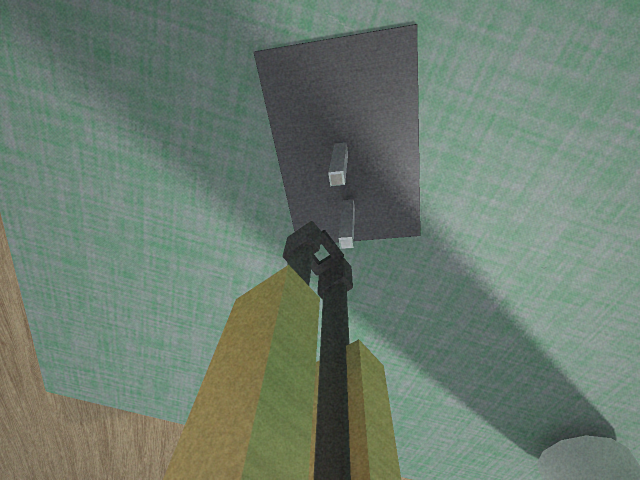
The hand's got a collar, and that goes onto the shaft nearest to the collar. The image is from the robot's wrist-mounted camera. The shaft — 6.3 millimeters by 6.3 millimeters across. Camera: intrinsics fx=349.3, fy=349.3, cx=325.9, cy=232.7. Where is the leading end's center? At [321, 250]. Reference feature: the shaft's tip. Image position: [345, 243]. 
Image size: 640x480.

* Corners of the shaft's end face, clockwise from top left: [340, 240], [350, 239], [351, 247], [341, 248]
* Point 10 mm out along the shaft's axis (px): [345, 256]
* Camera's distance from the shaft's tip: 16.4 cm
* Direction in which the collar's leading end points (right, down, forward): [0.11, -0.37, 0.92]
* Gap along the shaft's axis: 13.2 mm
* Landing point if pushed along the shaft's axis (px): [323, 234]
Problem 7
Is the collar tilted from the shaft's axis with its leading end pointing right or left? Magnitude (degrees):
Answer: Right, 3 deg
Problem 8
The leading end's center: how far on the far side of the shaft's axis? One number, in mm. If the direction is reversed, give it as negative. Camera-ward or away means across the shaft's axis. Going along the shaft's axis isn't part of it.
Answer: -3.5
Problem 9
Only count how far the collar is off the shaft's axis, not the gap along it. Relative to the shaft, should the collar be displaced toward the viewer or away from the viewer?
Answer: Away from the viewer
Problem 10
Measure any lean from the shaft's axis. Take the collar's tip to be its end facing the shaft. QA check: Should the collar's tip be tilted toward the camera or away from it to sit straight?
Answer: The tip should be tilted 10° toward the camera.
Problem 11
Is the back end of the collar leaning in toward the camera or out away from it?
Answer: toward
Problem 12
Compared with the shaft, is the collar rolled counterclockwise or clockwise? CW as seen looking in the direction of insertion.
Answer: Counterclockwise
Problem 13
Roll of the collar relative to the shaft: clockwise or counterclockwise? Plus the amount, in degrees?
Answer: Counterclockwise, 29 deg
